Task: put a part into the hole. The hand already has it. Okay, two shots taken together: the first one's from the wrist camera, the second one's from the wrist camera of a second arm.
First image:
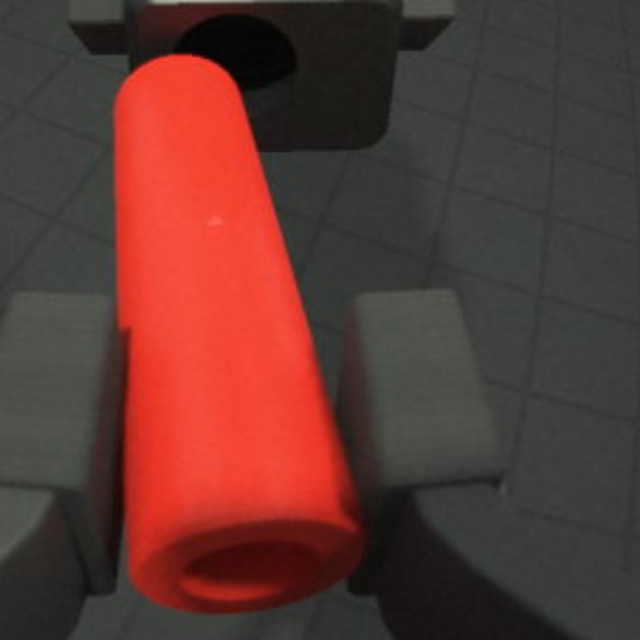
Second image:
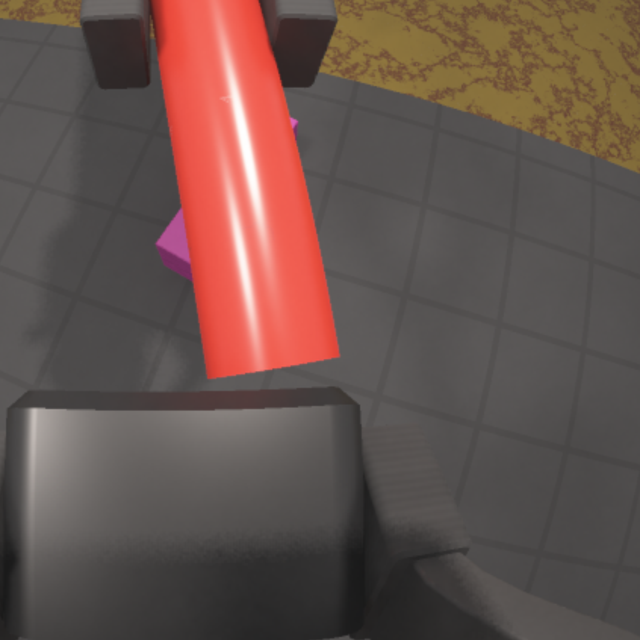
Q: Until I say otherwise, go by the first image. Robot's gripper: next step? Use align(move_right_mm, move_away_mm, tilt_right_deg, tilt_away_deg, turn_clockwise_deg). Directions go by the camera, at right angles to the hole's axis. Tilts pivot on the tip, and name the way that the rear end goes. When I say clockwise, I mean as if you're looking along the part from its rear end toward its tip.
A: align(7.6, -4.8, -7, 7, 0)
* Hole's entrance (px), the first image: (233, 68)
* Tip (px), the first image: (178, 112)
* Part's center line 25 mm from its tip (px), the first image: (195, 223)
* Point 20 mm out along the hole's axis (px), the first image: (235, 161)
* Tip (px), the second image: (273, 368)
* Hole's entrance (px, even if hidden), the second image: (218, 399)
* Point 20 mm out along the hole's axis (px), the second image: (214, 249)
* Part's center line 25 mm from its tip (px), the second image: (243, 193)
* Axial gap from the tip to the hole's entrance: 4.4 mm
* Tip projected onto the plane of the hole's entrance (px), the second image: (275, 400)
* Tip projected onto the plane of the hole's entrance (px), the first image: (179, 94)
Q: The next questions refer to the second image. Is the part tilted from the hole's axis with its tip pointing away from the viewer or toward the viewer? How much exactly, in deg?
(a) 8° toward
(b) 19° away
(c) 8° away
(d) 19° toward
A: c
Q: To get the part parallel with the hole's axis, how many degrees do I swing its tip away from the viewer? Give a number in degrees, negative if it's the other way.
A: -8
